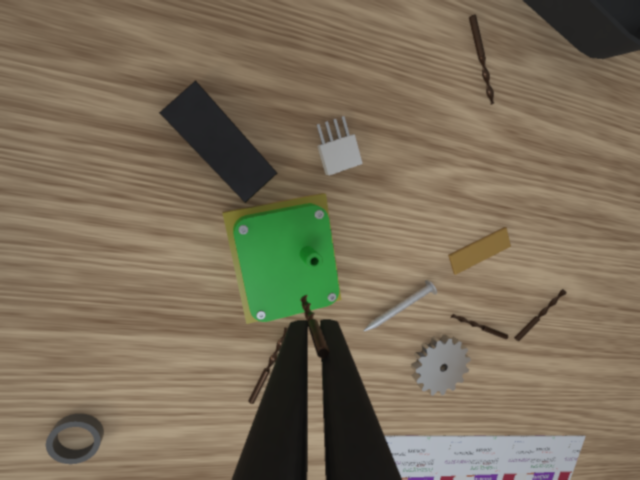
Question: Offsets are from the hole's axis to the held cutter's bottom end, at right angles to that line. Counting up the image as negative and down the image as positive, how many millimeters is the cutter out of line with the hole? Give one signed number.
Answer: +11.0 mm

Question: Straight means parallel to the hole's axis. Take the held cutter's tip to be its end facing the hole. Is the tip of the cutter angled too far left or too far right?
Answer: Too far right

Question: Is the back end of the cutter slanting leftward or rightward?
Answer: It slants leftward.

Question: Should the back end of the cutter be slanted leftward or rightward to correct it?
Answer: It should be slanted rightward.

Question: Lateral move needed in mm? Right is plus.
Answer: 10.6 mm

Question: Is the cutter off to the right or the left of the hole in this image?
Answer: The left
